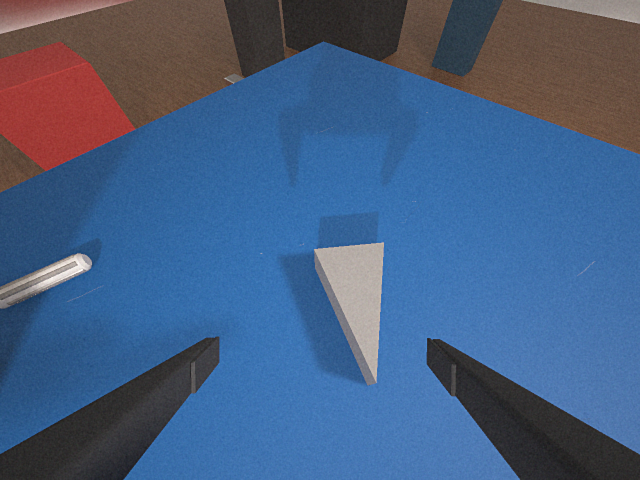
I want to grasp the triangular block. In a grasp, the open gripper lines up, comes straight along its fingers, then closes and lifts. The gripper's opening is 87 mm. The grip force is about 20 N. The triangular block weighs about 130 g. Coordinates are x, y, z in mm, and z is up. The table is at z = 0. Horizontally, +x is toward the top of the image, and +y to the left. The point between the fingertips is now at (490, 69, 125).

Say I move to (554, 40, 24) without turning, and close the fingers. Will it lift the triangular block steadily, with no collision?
Yes.

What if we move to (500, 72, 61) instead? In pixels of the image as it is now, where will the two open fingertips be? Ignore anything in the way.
(252, 349) and (384, 350)

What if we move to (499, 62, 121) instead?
(242, 329) and (434, 331)
